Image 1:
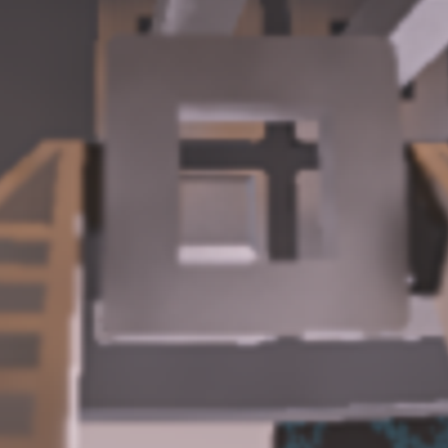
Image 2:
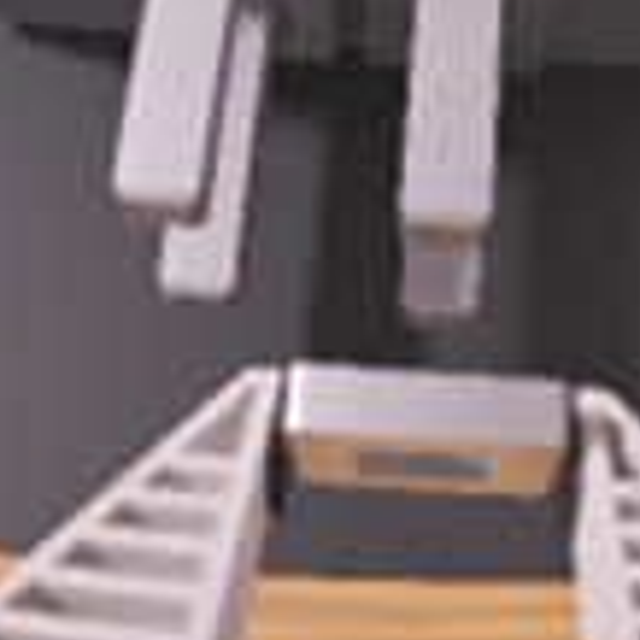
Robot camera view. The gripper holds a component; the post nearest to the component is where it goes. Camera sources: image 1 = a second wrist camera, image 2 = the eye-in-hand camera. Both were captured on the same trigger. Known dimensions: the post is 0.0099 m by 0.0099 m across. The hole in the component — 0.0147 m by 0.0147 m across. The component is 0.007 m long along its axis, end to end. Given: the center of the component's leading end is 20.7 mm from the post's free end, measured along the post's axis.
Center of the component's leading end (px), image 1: [247, 193]
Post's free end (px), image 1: [215, 213]
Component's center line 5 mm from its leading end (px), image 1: [255, 184]
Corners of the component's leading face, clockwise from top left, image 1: [105, 53], [378, 57], [390, 333], [101, 337]
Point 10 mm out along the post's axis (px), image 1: [226, 200]
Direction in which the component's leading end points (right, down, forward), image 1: [0.01, 0.30, 0.95]
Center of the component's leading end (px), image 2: [427, 406]
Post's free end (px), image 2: [444, 236]
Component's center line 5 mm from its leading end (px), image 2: [425, 450]
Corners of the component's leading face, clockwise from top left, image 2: [289, 362], [570, 380], [544, 440], [308, 425]
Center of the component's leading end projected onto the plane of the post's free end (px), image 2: [438, 233]
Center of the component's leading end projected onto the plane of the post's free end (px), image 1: [221, 222]
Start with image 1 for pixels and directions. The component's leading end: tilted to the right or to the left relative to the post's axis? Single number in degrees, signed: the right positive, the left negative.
0
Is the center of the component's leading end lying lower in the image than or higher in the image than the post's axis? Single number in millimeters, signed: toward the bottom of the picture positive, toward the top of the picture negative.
1.0
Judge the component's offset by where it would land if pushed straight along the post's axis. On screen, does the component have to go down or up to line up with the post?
Up
